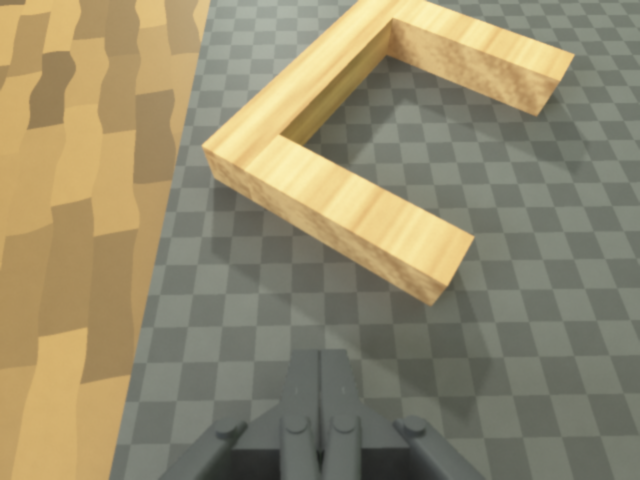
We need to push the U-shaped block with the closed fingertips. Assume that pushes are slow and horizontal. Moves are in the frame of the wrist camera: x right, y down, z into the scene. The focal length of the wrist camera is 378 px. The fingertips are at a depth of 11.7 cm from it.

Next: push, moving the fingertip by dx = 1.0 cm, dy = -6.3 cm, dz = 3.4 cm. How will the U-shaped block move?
It slides along with almost no turn.

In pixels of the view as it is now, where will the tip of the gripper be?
(345, 191)
